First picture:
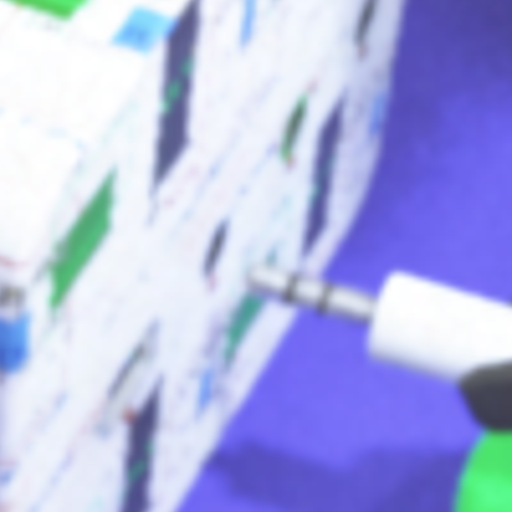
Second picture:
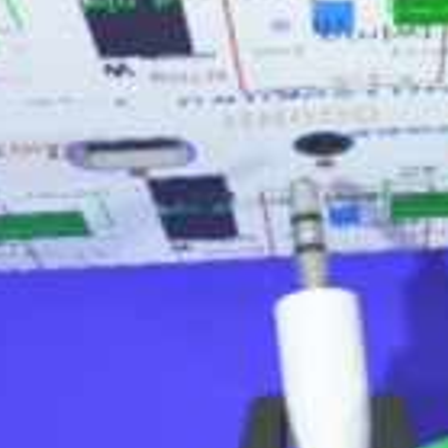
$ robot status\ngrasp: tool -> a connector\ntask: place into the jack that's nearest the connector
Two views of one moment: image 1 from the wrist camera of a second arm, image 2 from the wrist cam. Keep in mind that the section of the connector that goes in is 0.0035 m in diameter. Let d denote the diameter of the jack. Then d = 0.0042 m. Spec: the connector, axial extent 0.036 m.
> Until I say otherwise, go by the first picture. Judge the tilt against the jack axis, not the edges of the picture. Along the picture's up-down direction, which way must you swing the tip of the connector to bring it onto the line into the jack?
Upward
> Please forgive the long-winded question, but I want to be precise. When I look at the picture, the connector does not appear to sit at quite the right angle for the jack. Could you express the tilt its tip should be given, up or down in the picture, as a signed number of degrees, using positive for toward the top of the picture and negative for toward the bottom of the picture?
+2°
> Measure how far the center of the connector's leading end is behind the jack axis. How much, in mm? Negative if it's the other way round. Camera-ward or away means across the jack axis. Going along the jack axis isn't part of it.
-2
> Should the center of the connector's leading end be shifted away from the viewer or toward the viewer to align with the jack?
away
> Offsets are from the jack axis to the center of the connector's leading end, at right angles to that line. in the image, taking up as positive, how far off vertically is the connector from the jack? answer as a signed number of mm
-2 mm
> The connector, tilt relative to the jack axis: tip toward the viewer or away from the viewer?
toward
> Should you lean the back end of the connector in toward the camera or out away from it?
toward
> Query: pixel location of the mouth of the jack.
[215, 248]
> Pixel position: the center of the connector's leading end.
[248, 275]
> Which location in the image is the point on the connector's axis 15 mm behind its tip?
[392, 320]
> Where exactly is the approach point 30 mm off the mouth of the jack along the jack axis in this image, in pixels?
[498, 346]
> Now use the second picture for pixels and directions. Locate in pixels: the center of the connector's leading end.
[302, 182]
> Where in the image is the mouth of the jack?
[323, 144]
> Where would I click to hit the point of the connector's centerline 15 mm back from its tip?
[317, 311]
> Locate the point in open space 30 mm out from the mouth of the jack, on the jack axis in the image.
[338, 405]
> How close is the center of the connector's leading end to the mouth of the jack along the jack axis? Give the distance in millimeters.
5 mm
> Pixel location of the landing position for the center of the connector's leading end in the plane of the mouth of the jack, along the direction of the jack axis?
[300, 144]
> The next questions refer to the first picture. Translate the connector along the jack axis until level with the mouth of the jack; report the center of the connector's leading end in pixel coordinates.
[205, 261]
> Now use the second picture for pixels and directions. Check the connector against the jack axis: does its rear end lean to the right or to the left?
right
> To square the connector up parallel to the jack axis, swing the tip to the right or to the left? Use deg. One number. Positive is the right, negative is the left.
3
